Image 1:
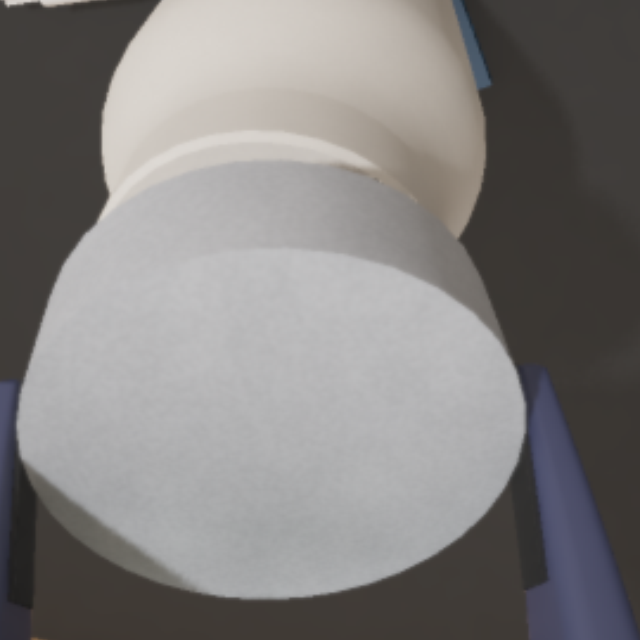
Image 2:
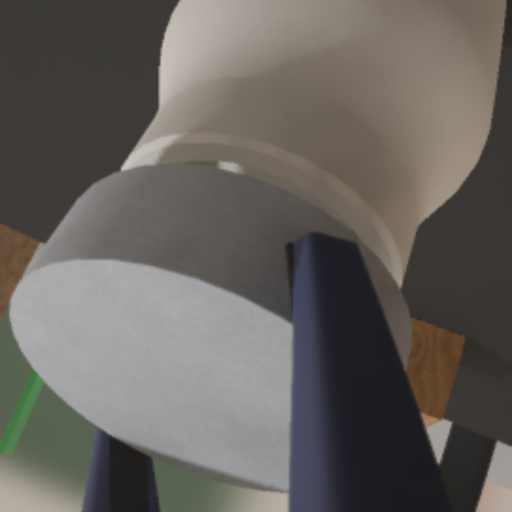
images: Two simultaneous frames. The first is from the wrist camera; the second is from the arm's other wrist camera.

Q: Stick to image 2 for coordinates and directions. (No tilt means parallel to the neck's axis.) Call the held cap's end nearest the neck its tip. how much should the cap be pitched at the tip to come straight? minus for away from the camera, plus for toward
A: +7°
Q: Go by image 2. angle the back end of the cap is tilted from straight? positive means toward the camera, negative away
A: +7°
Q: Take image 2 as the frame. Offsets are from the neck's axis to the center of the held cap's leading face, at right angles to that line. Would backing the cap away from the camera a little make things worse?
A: No
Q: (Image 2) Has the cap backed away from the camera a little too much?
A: No
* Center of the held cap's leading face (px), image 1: x=269, y=360
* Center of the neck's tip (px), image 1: x=266, y=299
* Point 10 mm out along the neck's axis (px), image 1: x=258, y=346
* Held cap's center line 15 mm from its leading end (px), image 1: x=271, y=445
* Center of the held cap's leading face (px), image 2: x=228, y=307
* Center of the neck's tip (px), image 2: x=250, y=251
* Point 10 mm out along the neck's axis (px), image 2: x=229, y=298
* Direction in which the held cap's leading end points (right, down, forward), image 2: [0.32, -0.73, 0.61]
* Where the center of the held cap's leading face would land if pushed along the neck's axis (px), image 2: x=255, y=247
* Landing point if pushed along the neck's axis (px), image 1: x=278, y=299
